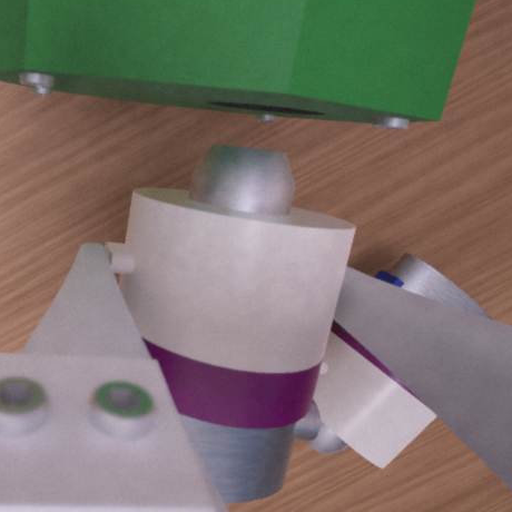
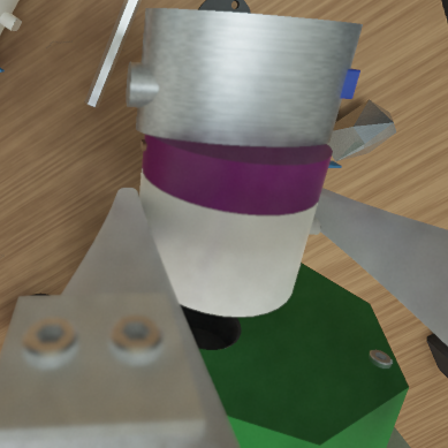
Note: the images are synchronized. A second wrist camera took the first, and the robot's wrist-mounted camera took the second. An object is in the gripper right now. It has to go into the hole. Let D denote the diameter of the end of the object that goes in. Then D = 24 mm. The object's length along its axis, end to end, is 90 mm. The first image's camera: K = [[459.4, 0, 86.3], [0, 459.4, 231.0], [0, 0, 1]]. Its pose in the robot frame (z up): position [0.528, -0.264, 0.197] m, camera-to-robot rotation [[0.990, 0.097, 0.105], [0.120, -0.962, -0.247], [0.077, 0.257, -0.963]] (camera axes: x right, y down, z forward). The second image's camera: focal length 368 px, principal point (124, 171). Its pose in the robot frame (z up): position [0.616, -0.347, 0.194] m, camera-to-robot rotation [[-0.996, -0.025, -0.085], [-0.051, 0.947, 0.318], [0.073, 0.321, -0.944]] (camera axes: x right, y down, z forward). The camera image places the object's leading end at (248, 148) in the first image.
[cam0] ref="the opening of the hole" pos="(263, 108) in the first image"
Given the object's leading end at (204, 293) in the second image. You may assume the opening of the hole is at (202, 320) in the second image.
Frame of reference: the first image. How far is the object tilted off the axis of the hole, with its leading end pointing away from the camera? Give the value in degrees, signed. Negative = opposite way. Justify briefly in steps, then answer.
If it were straight, the object would be seen about 92° from end-on
It's seen about 89° from end-on
Its rear end leans 92 - 89 = 3° toward the camera, so its leading end points away from the camera
So: 3

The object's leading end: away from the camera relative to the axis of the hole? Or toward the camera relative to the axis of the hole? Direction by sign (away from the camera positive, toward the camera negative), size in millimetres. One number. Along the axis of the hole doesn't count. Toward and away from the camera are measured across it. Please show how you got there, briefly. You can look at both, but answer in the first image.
The first image: leading end at (248, 148), hole at (263, 108)
The second image: leading end at (204, 293), hole at (202, 320)
Let g be the gap along the axis, d the offset away from the first image's camera, and s the offset to the right in the first image
s ≈ -1.5 mm
In the first image it looks 9.5 mm out along the axis: 1.0 g + 0.05 d = 9.5
In the second image it looks -0.4 mm across the axis (right is positive): -0.71 d - 0.71 s = -0.4
Solving: g = 9.4 mm, d = 2.1 mm
So: 2.1
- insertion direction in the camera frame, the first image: [0.11, -0.96, -0.25]
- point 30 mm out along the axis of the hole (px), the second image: (212, 245)
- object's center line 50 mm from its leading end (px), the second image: (229, 159)
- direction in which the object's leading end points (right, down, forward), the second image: [-0.07, 0.93, 0.36]
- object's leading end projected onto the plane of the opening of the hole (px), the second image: (201, 315)
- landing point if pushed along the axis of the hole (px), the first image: (256, 108)

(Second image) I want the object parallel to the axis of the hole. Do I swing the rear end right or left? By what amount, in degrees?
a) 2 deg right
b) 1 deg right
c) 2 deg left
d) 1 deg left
c

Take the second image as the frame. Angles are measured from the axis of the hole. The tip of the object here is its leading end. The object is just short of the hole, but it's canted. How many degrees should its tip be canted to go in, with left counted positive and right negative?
-2°
